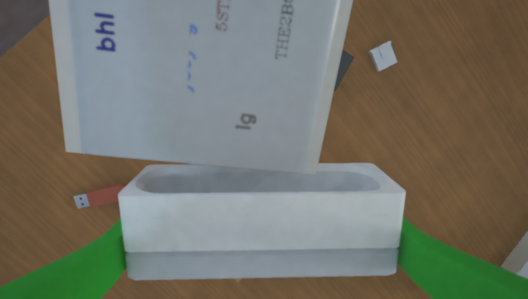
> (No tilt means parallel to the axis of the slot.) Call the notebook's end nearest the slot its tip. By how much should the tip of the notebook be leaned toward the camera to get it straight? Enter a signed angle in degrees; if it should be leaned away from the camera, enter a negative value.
9°
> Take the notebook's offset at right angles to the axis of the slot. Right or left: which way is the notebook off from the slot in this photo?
It's off to the left.
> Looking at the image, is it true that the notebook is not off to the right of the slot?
Yes
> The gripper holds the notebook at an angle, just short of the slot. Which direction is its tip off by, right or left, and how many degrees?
Left, 6 degrees
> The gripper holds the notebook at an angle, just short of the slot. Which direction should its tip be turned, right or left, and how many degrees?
Right, 6 degrees
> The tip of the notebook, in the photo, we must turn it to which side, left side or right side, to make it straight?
right
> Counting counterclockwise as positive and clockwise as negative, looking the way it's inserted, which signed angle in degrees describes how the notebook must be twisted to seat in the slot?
-2°
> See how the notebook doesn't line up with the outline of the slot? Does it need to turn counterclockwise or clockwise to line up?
clockwise
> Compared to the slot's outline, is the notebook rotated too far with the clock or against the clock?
against
